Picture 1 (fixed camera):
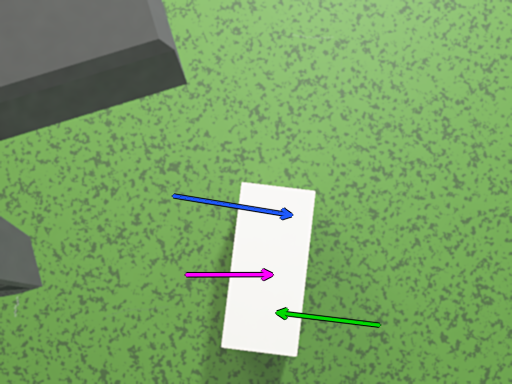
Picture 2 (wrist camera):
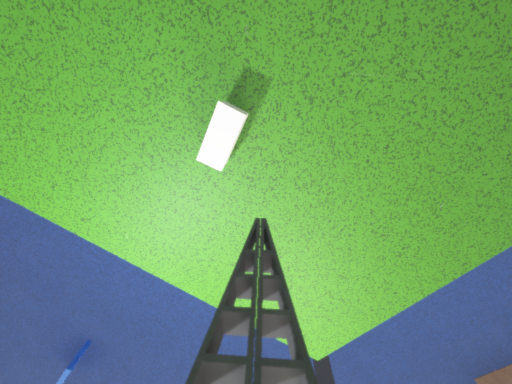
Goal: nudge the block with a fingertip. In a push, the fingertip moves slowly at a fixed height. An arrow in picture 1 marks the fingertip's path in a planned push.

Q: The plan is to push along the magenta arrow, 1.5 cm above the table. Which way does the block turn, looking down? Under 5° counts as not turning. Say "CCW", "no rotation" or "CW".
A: CCW
